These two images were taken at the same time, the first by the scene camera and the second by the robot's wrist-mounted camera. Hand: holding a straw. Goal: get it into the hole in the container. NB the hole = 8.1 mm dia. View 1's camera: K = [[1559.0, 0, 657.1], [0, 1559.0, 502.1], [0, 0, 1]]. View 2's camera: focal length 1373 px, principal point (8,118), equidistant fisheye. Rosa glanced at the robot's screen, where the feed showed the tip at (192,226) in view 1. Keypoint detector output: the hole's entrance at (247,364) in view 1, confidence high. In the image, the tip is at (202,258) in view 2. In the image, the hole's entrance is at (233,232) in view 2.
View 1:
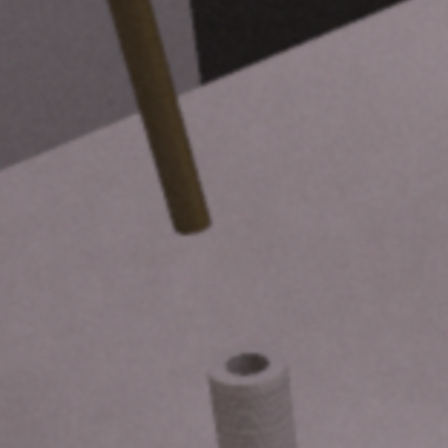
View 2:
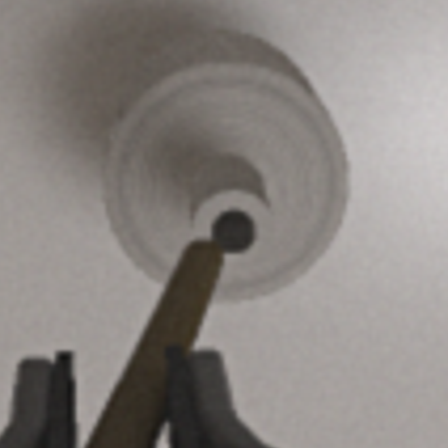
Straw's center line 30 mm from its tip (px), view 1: (145,60)
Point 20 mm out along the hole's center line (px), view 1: (234,267)
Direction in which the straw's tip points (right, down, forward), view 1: [0.08, 0.80, 0.60]
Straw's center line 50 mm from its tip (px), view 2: (160,358)
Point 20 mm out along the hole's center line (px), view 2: (238,264)
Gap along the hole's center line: 27.5 mm
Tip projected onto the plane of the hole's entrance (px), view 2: (200,214)
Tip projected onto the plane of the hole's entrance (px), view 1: (212,361)
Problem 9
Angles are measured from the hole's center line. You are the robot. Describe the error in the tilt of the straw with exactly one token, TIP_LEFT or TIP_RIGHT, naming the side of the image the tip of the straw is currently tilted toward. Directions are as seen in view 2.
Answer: TIP_RIGHT
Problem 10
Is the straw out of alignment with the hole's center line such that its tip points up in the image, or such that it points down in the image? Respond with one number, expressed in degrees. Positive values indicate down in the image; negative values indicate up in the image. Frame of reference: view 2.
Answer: 2.0
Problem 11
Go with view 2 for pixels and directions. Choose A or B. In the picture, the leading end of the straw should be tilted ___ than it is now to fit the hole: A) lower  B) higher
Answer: B
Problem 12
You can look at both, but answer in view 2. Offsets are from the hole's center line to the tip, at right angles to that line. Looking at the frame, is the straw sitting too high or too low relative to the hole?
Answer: Too high
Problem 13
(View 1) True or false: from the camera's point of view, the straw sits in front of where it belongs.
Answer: False
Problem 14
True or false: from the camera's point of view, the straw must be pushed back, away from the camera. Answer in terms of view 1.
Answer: False
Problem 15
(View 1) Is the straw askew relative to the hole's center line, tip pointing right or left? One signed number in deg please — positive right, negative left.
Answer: 6.9
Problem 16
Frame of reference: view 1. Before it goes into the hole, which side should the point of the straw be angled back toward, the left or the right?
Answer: It should be angled back toward the left.
